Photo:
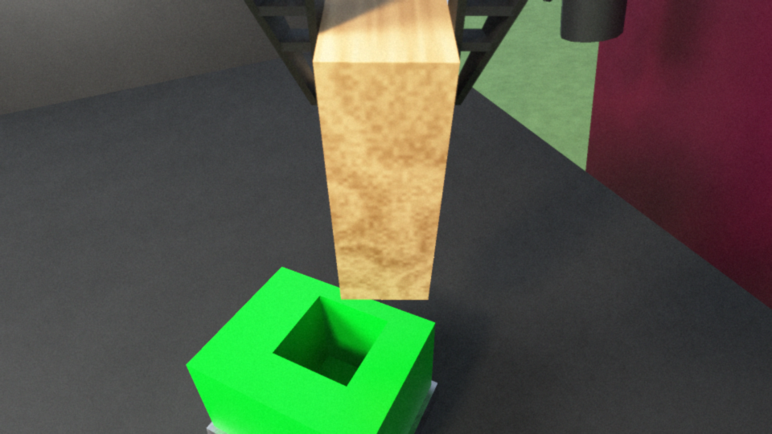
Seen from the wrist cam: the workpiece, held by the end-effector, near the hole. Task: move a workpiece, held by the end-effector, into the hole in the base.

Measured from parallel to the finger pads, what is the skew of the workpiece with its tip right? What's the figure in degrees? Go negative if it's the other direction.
0

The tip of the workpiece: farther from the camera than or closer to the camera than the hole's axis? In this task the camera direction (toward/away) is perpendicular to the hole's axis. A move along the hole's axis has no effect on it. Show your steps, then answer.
Tip at (384, 264), hole at (331, 336)
Gap along the axis ≈ 24.2 mm
Pushed straight in, it lands at (386, 318)
Its miss has a component of 12.4 px farther from the camera
Scale that way ≈ 2.43 px/mm
Offset = 12.4 / 2.43 = 5.1 mm
Answer: Farther

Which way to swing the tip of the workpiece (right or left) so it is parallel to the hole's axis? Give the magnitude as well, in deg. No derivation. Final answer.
0°

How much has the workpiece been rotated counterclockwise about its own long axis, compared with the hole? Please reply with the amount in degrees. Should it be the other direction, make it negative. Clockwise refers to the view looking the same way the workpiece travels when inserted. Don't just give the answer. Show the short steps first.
Across its tip, its midline runs from (343, 264) to (425, 264)
Matched to the hole, that would run from (349, 249) to (422, 279)
So it's rolled about 27° counterclockwise
Answer: 27

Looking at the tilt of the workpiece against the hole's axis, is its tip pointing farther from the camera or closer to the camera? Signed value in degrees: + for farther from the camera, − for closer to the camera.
11

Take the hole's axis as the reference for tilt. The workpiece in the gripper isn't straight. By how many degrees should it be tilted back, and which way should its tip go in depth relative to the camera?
11°, tip toward the camera

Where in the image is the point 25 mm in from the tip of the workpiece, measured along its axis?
(385, 206)

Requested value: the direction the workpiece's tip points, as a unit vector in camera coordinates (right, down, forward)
[-0.01, 0.67, 0.74]

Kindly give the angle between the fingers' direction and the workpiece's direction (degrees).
13

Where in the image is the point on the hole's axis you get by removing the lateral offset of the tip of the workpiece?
(324, 282)
